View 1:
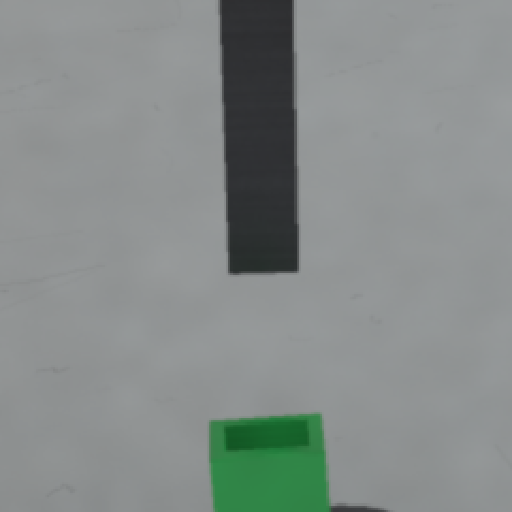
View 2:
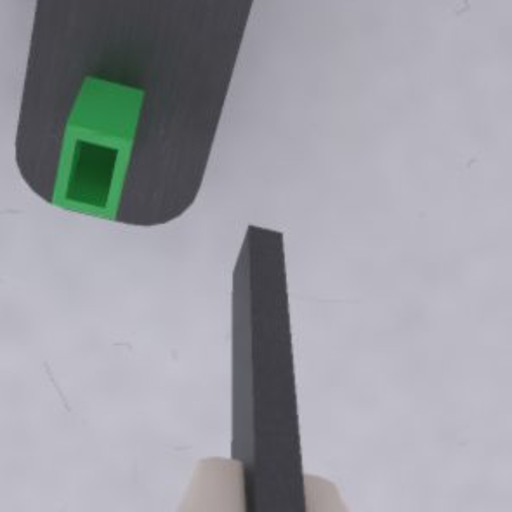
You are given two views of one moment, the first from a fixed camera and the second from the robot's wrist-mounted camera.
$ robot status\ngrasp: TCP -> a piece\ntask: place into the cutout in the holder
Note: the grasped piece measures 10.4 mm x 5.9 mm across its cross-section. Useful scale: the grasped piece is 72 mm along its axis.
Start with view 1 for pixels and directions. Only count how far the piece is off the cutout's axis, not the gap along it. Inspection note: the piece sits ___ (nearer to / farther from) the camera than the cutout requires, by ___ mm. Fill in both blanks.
Farther from, 30 mm
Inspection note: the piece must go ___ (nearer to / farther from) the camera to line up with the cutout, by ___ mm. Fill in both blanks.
Nearer to, 30 mm
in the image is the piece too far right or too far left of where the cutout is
too far right
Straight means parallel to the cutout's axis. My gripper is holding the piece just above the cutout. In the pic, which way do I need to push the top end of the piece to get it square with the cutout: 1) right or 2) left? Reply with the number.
2
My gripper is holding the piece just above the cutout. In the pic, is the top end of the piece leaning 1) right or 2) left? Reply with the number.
1
